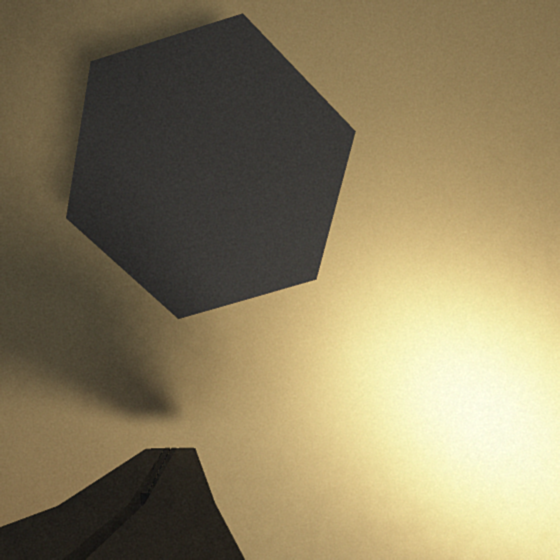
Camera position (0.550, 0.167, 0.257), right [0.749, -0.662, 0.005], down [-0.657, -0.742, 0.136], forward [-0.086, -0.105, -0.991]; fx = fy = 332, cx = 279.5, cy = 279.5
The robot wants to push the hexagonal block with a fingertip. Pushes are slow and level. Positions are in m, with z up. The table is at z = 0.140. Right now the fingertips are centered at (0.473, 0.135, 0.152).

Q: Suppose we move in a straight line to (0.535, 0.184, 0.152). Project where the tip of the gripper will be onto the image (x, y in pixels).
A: (205, 224)

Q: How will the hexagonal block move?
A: It slides along with almost no turn.

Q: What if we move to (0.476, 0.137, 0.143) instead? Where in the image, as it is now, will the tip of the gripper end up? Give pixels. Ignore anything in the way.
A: (180, 428)

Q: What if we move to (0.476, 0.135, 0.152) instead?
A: (177, 447)

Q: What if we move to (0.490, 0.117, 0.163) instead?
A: (240, 482)

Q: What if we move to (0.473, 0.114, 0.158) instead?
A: (208, 508)
